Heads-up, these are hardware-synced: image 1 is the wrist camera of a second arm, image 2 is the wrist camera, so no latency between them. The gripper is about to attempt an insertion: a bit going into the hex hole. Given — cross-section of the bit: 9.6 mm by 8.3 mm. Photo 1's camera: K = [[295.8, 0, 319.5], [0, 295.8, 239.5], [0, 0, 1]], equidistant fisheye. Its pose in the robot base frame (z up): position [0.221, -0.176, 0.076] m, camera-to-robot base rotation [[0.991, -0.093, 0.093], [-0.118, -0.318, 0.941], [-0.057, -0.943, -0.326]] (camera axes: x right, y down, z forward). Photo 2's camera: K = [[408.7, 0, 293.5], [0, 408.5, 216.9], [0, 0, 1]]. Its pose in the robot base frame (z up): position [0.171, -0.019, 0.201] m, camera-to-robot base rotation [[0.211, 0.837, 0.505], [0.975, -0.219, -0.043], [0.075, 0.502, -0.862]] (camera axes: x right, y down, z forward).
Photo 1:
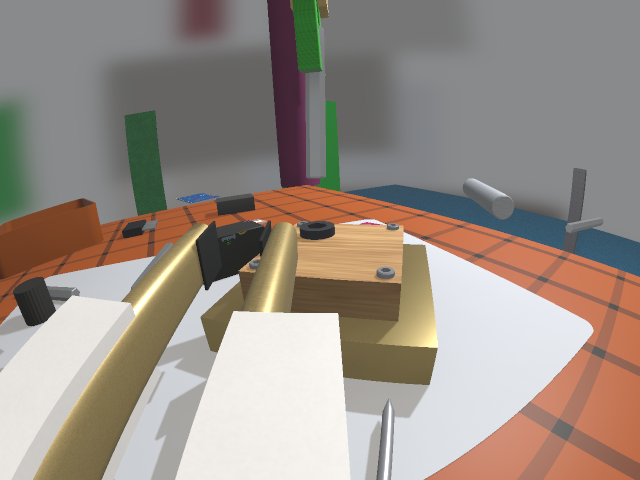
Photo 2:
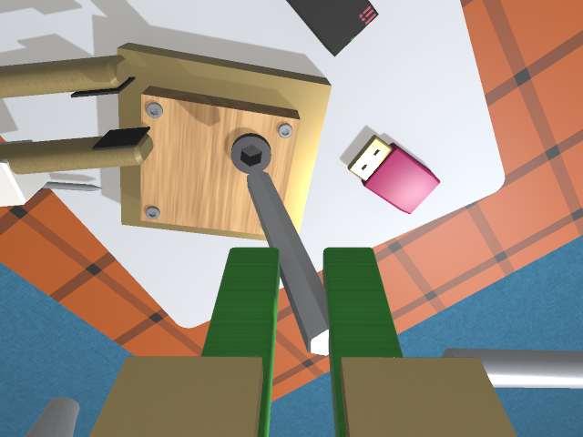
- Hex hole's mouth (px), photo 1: (317, 225)
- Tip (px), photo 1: (316, 178)
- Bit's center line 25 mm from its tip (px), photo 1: (315, 127)
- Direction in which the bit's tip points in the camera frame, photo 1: [0.01, 0.99, 0.15]
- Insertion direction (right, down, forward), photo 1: [0.06, 0.94, 0.33]
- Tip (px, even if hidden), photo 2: (257, 179)
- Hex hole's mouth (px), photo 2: (251, 155)
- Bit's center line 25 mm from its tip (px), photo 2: (271, 212)
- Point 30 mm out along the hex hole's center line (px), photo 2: (249, 186)
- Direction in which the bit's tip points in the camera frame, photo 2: [-0.26, -0.51, 0.82]
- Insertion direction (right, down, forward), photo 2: [-0.08, -0.50, 0.86]
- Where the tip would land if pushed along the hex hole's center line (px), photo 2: (257, 157)
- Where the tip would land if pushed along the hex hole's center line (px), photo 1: (318, 224)
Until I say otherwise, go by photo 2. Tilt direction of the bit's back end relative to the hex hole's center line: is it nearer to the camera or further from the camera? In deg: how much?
1° further
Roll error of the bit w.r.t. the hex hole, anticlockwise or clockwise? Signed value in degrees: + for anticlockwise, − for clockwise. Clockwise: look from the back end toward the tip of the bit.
11
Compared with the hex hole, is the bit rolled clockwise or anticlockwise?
Anticlockwise
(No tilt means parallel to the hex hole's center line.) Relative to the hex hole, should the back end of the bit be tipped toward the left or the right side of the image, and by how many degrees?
Toward the left side, 11 degrees
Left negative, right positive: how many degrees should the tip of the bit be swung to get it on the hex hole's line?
11°
